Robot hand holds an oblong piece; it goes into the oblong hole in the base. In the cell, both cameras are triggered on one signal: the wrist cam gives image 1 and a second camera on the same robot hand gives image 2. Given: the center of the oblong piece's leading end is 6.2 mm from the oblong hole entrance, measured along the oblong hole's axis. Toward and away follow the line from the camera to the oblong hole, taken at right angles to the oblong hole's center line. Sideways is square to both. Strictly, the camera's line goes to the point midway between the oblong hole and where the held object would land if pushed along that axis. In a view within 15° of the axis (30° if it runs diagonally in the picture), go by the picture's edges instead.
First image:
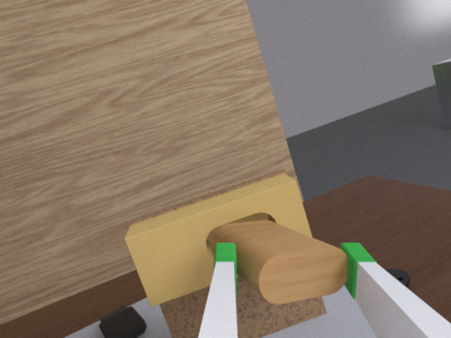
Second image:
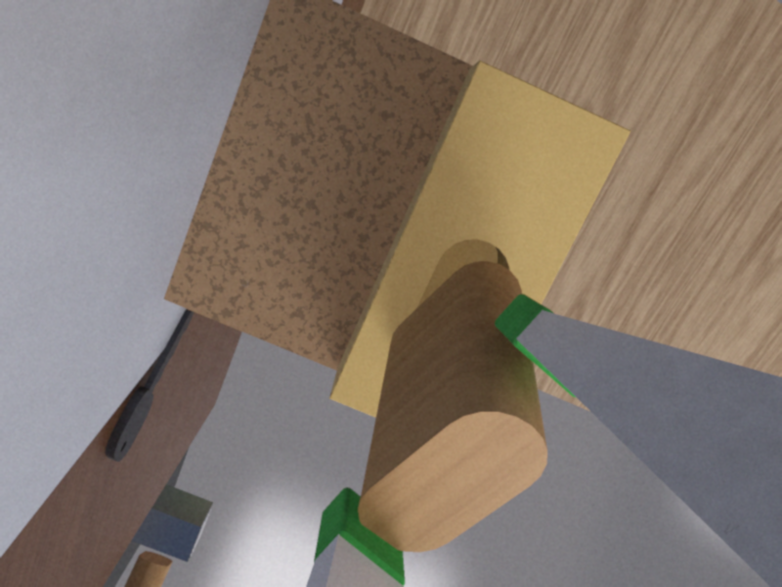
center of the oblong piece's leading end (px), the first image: x=246, y=239
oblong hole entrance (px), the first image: x=242, y=236
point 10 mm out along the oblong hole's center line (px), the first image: x=245, y=242
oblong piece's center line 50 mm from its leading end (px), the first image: x=294, y=267
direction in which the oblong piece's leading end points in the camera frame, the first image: [-0.34, -0.05, 0.94]
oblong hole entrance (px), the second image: x=455, y=311
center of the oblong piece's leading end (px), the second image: x=454, y=321
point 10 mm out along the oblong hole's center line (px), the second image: x=458, y=322
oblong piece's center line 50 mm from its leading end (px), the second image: x=449, y=453
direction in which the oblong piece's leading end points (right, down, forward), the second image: [0.10, -0.47, 0.87]
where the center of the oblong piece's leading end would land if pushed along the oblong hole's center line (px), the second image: x=452, y=315
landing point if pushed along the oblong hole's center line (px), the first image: x=244, y=235

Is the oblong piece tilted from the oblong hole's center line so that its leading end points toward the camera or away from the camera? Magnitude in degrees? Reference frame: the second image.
toward, 12°

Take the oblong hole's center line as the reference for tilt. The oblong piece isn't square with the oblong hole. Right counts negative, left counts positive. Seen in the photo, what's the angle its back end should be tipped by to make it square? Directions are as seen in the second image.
-9°

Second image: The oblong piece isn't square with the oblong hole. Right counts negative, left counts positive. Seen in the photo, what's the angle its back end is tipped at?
9°

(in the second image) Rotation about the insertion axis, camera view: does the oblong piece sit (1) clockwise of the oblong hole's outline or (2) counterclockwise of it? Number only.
1

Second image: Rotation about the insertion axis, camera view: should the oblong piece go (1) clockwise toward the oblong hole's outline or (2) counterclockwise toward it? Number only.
2

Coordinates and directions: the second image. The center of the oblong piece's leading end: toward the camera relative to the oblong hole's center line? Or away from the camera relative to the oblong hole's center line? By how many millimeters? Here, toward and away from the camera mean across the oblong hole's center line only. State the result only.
away, 0.8 mm

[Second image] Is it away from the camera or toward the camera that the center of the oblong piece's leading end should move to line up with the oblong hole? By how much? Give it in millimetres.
toward, 0.8 mm

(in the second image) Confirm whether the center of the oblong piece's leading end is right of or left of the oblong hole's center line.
left

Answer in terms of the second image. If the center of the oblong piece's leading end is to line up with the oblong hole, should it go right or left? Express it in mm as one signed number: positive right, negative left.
1.1

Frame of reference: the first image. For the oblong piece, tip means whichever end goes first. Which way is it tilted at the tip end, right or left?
left

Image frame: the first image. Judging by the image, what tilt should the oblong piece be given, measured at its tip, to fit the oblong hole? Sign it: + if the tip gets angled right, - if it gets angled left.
15°
